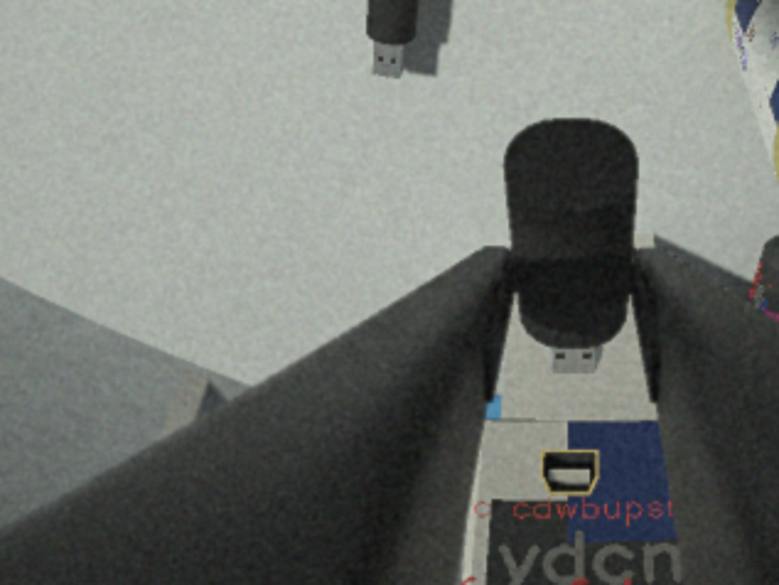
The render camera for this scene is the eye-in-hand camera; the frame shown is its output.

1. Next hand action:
Tilt the held item's rear end 12° to the far side, pivoting on its tip. Move the held item 0.5 mm left and 5.3 mm to the near side. Then guide it straight in.
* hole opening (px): (569, 472)
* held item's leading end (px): (573, 351)
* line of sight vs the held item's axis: 28°
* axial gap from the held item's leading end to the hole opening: 24.3 mm
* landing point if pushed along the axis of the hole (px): (572, 445)
